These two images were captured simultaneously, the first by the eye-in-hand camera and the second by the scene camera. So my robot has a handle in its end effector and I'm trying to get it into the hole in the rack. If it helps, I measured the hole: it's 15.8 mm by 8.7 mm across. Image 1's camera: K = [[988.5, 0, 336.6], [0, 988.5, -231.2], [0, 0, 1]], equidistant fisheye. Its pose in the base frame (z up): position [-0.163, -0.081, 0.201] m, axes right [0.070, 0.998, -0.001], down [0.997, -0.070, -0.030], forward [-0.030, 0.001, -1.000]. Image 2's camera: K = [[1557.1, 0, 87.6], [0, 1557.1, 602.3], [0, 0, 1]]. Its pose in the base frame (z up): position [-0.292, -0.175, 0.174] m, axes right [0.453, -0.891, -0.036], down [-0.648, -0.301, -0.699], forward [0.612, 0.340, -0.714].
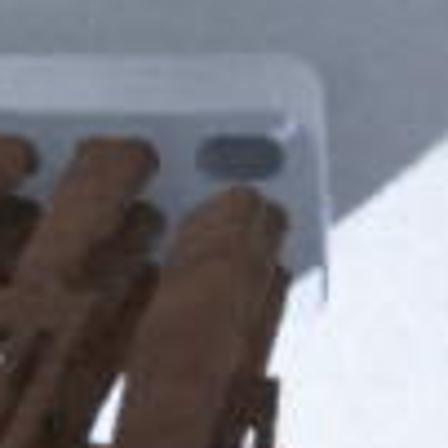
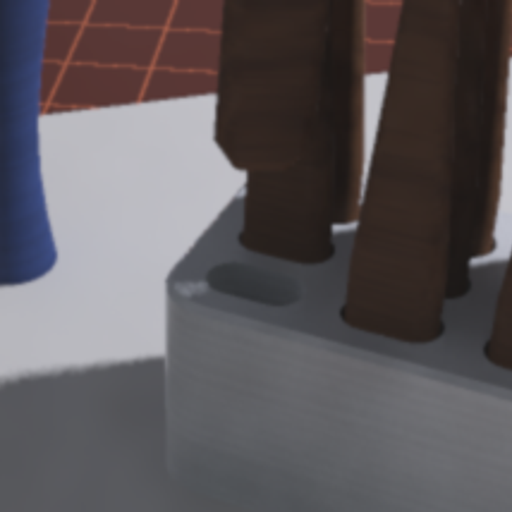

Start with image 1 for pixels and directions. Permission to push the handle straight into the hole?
No. Swing the handle's tail end 4° towards the camera, pivoting on its leading end. Twist it 31° clockwise, as seen from its tail end. Then push it straight in.
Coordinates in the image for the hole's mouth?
(239, 158)
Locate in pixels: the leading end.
(226, 204)
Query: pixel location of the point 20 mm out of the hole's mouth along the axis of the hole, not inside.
(227, 203)
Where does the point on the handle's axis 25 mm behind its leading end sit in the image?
(202, 286)
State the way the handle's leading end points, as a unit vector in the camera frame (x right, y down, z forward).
[0.02, -0.03, 1.00]
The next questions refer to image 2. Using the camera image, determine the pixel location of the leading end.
(261, 164)
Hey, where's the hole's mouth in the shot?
(255, 283)
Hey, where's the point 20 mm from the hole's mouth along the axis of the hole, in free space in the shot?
(260, 166)
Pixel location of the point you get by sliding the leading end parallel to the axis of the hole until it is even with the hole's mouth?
(255, 284)
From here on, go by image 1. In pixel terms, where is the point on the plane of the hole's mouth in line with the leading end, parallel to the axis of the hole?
(239, 158)
